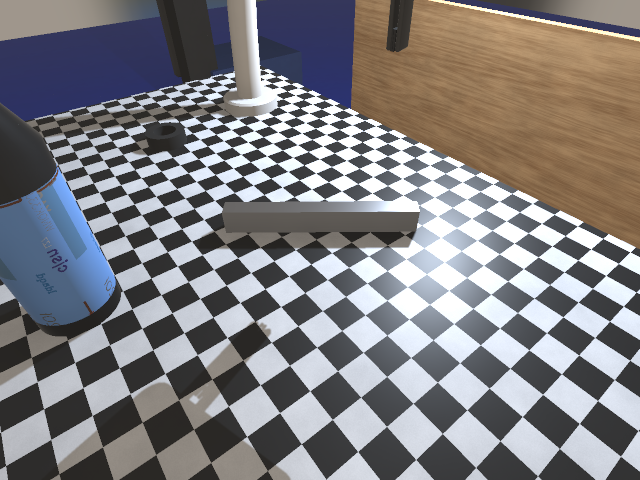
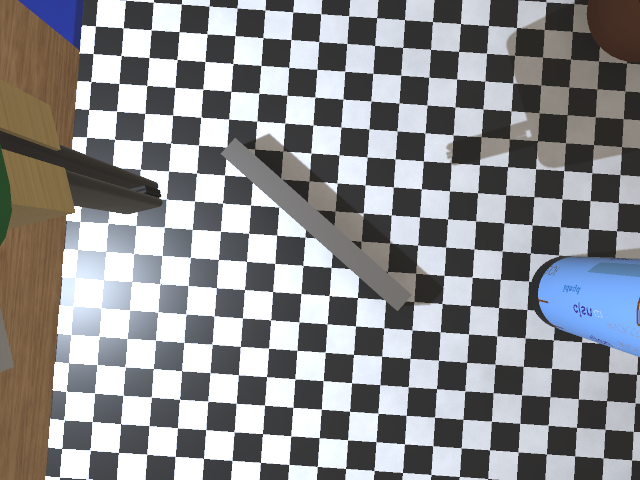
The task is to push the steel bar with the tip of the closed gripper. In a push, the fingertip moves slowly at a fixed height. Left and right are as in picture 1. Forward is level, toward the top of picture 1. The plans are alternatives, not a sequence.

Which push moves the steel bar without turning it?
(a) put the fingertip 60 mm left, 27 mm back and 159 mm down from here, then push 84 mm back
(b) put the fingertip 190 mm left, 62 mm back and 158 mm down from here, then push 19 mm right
(b)
